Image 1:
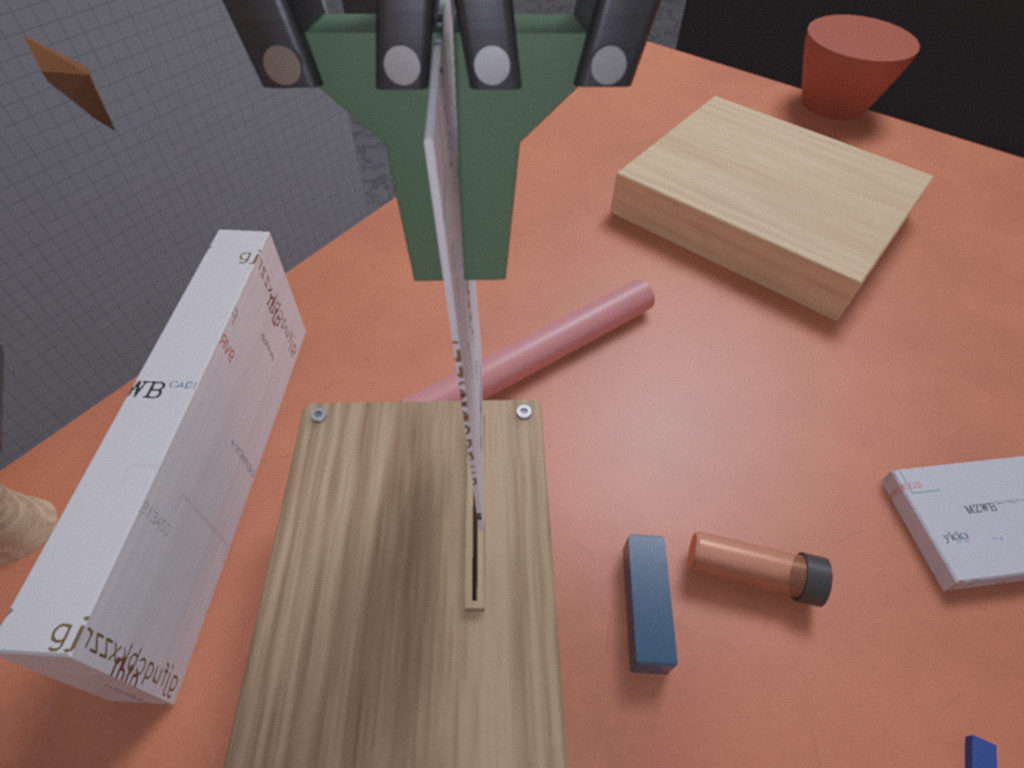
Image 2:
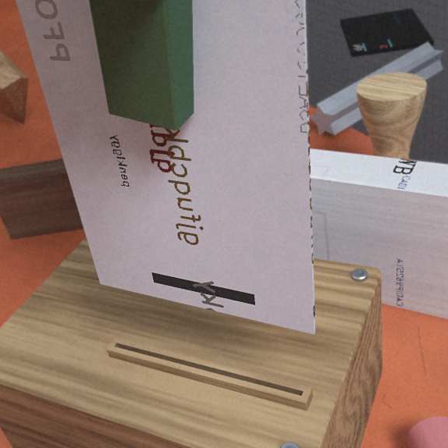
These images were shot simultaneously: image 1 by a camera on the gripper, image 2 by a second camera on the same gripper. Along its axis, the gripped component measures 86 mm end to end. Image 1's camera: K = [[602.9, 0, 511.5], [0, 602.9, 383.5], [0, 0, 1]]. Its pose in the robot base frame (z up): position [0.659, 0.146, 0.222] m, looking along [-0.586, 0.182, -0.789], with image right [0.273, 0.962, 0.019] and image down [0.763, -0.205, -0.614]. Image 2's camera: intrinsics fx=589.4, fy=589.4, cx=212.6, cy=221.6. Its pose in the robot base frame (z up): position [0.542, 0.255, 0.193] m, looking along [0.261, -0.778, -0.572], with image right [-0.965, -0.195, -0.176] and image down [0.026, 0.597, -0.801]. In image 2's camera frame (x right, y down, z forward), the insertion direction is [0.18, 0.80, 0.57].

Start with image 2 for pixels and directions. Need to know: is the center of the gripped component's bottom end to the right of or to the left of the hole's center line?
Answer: Right
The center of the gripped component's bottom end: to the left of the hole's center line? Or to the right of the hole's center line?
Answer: Right
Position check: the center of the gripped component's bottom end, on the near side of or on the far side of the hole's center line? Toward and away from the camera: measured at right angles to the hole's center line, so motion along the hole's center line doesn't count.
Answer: Near side
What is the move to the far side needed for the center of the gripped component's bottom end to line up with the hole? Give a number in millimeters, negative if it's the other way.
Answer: 5.0
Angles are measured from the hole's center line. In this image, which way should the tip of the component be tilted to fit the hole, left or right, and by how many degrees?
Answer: Right, 3 degrees
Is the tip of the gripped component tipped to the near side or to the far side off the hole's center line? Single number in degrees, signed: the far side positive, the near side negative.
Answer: 0
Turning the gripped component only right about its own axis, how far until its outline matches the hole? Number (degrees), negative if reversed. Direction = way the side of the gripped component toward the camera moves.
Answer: -1
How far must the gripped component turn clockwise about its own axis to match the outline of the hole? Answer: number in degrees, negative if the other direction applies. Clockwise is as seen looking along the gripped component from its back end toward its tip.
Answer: 1
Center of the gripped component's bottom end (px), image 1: (480, 427)
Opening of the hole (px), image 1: (475, 497)
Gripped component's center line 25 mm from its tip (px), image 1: (472, 355)
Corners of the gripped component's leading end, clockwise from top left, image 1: (477, 349), (481, 349), (483, 524), (479, 525)
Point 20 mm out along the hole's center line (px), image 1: (473, 458)
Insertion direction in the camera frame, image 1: [-0.02, 0.61, 0.79]
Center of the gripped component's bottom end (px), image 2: (199, 306)
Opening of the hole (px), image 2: (201, 367)
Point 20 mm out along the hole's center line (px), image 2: (185, 311)
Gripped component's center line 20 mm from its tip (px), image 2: (186, 235)
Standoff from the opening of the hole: 25.0 mm
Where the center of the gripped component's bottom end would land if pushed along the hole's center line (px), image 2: (218, 378)
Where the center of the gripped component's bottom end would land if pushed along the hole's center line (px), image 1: (482, 478)
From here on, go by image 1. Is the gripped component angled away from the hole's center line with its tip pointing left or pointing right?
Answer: Right
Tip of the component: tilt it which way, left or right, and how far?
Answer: 2° to the left
